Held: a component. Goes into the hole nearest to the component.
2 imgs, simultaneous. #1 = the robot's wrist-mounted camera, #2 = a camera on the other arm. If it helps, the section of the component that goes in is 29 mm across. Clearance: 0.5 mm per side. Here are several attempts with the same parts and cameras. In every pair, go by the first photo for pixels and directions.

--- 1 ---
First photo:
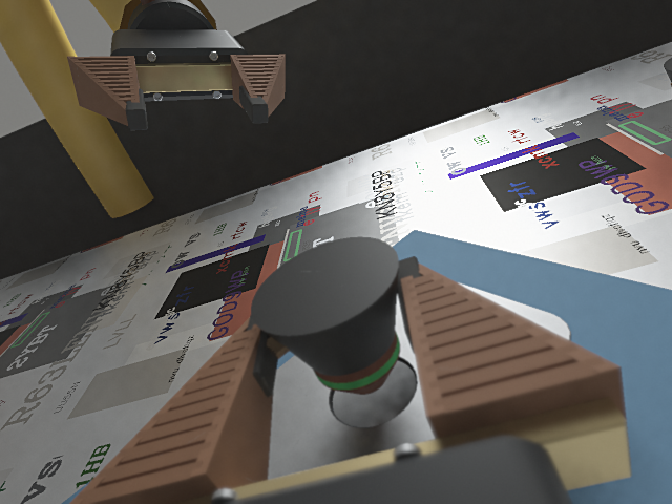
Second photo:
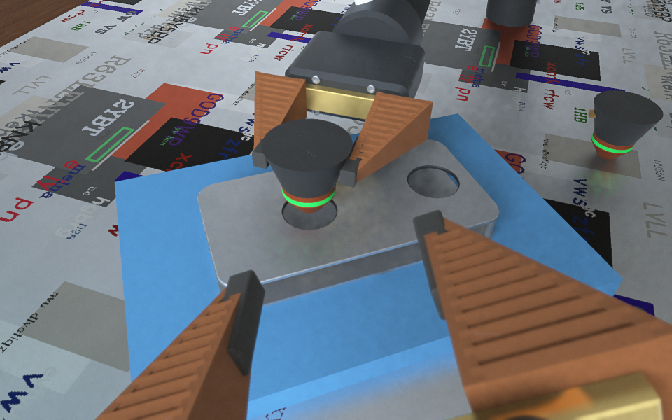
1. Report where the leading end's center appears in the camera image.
[367, 378]
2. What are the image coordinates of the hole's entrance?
[372, 387]
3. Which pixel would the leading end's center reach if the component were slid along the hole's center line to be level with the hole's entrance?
[371, 387]

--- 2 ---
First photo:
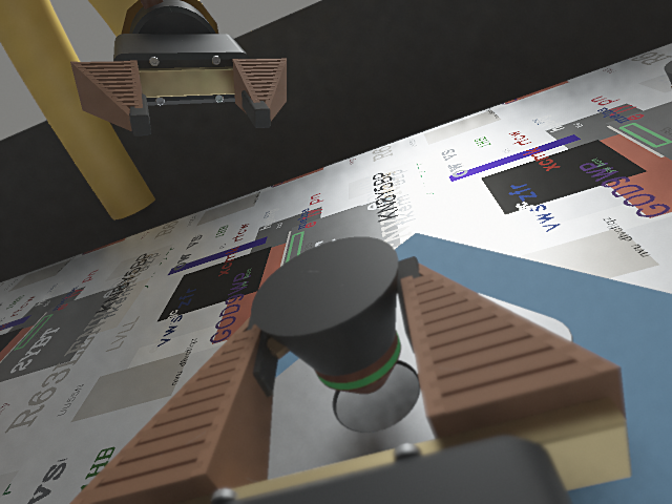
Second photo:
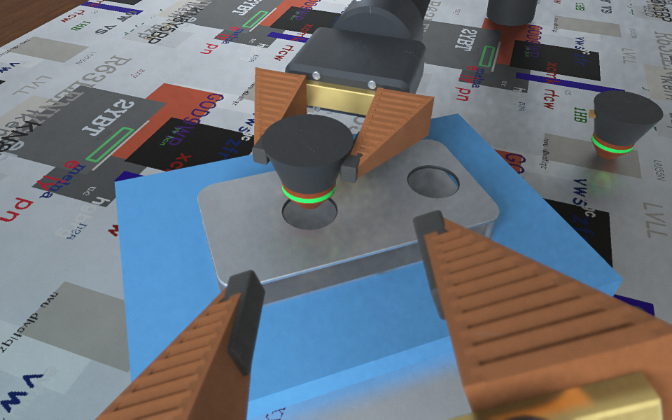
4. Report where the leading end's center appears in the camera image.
[368, 378]
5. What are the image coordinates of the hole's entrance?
[375, 392]
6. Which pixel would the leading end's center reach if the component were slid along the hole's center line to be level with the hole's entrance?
[375, 392]

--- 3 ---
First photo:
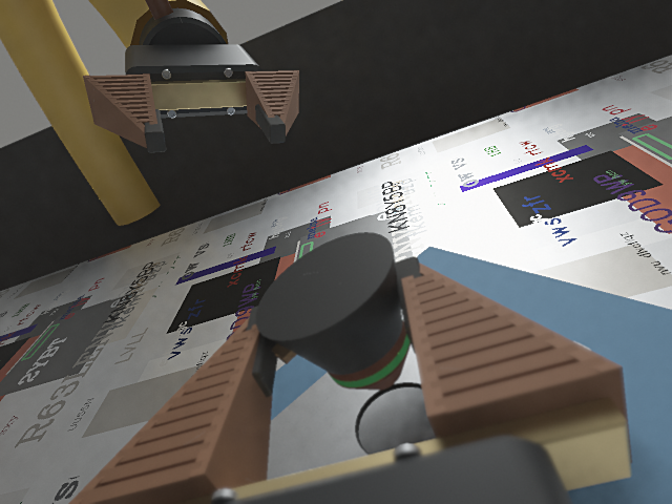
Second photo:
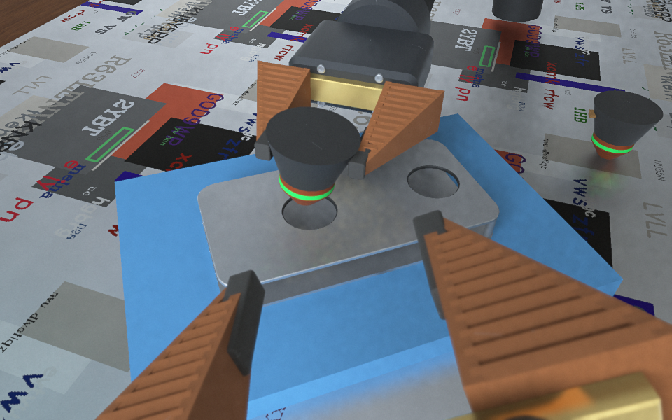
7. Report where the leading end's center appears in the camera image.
[383, 373]
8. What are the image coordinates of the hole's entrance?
[399, 418]
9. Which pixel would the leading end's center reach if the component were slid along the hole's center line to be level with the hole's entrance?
[397, 403]

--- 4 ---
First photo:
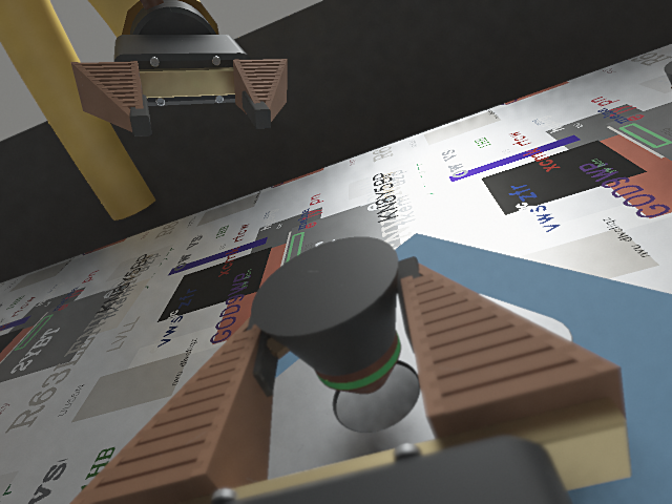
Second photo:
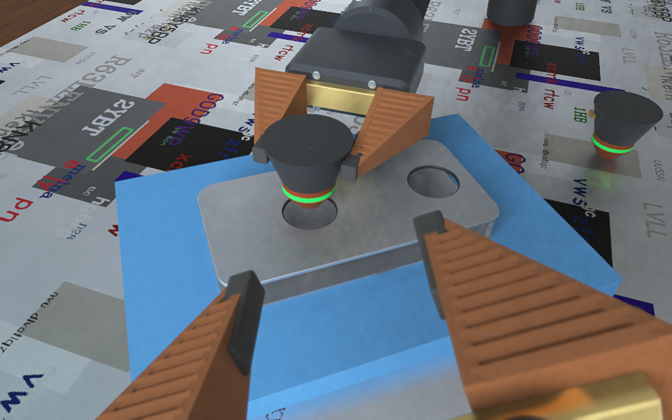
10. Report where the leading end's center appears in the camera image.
[368, 378]
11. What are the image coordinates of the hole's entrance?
[375, 392]
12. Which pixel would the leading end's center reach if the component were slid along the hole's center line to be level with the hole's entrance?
[375, 392]
